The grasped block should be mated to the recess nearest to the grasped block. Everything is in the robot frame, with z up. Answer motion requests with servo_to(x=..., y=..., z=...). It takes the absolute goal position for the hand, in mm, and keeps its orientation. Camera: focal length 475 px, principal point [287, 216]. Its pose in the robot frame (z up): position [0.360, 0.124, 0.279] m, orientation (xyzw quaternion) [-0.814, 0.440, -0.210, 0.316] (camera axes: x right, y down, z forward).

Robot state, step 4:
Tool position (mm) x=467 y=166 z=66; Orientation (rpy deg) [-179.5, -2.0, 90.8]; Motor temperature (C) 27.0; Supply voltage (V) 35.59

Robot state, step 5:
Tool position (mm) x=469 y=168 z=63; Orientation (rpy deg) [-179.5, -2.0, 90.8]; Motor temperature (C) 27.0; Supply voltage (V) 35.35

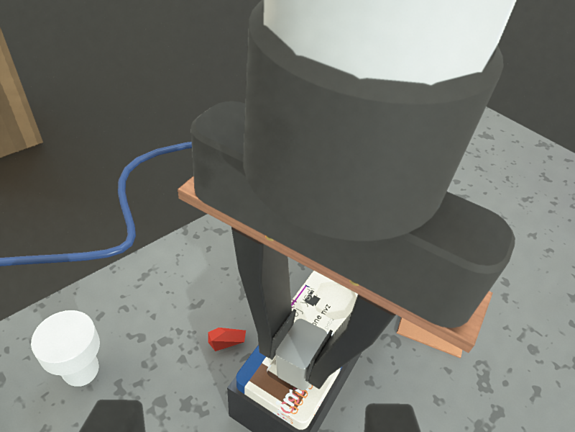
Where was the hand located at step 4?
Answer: x=467 y=166 z=66
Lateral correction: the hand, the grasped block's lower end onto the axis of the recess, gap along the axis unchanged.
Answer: servo_to(x=469, y=173, z=63)
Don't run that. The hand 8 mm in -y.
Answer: servo_to(x=469, y=160, z=63)
